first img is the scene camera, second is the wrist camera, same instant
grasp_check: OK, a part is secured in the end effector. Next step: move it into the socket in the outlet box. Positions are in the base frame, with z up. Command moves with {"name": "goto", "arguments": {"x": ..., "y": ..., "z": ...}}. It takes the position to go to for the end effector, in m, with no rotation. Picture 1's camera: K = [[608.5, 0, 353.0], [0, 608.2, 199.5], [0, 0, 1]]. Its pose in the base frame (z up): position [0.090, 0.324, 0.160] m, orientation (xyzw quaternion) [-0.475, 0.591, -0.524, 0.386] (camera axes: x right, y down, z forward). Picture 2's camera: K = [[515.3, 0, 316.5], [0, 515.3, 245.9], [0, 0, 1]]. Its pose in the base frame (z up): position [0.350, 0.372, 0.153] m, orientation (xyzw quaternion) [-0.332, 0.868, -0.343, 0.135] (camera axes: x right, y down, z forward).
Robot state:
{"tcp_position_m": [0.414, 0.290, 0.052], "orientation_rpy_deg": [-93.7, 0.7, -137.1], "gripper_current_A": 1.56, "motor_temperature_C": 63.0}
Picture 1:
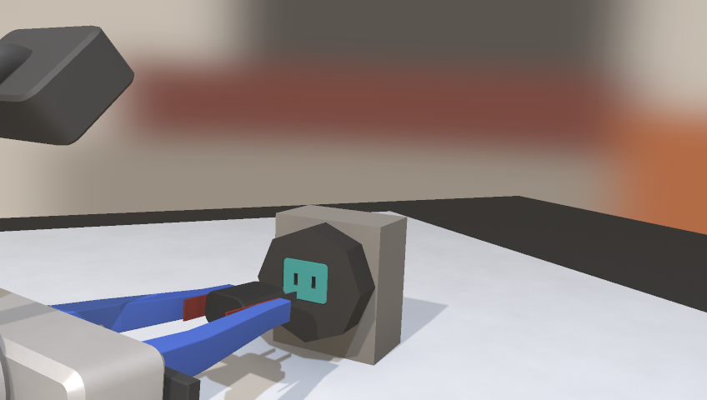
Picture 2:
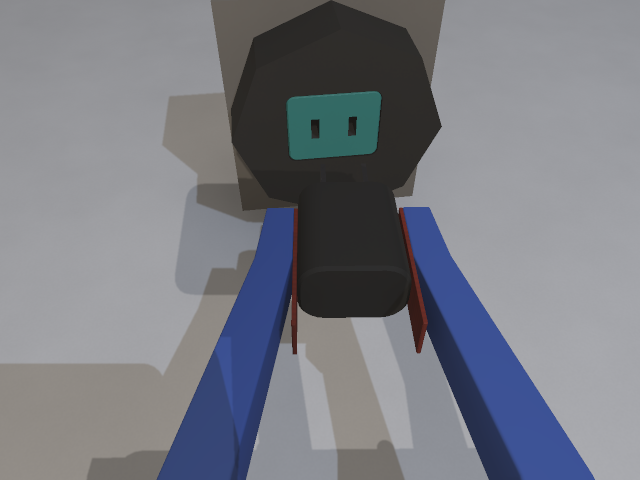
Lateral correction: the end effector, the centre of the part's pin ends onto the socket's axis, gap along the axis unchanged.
{"name": "goto", "arguments": {"x": 0.414, "y": 0.290, "z": 0.055}}
